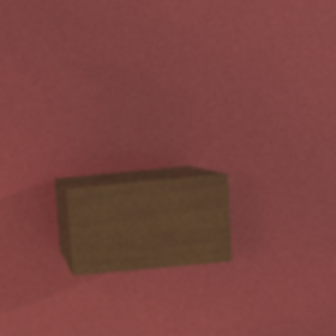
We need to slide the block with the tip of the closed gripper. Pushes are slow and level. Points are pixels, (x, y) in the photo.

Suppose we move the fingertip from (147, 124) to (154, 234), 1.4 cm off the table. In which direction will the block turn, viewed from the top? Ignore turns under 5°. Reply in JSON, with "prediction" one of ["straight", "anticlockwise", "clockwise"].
{"prediction": "clockwise"}
